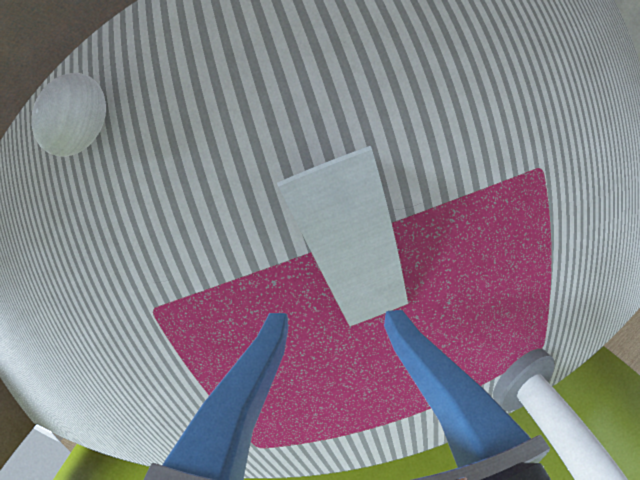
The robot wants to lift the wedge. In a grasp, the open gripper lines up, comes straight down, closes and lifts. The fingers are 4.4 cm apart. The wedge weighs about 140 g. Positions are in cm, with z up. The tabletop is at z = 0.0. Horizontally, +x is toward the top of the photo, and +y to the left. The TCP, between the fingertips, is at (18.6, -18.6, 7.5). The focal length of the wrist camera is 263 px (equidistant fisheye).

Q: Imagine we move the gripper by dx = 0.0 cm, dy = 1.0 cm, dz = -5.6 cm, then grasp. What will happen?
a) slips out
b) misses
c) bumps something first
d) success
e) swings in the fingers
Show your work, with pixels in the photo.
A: Open fingertips: (280, 274) and (348, 274)
Their height above the table: 1.8 cm
Way in: a finger hits the wedge at (351, 270).
Answer: c
